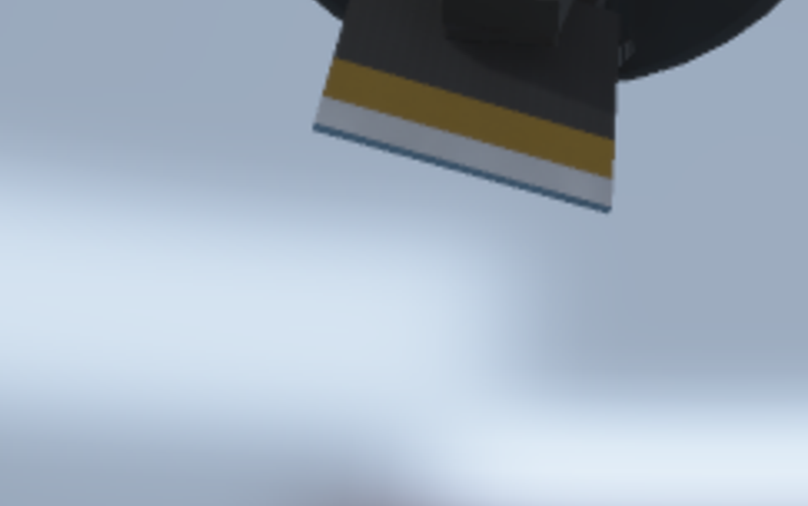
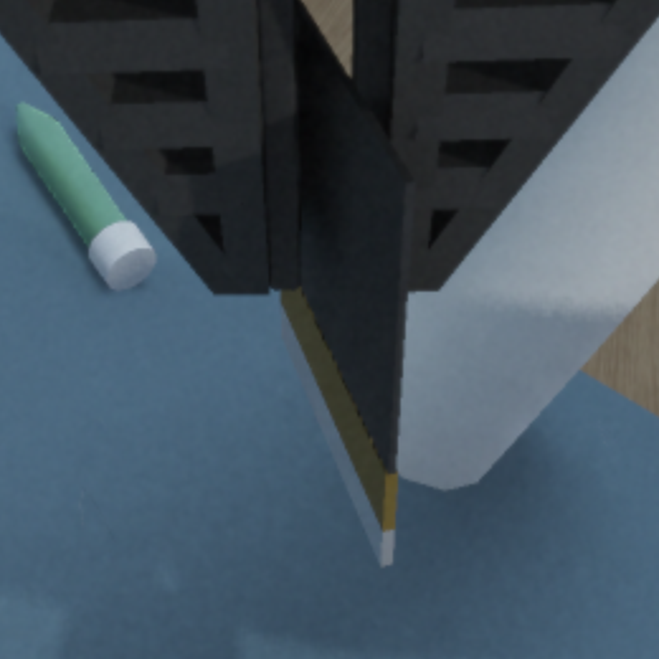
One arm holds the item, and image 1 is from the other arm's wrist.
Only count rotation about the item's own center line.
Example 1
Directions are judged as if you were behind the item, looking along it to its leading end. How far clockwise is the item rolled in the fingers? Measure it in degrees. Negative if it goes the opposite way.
-17
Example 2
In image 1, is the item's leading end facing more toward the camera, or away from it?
toward
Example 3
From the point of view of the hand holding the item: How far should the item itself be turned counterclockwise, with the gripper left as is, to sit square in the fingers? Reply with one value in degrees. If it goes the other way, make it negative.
-17
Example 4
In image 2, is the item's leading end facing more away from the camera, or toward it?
away
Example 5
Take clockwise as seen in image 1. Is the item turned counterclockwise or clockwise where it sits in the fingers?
clockwise
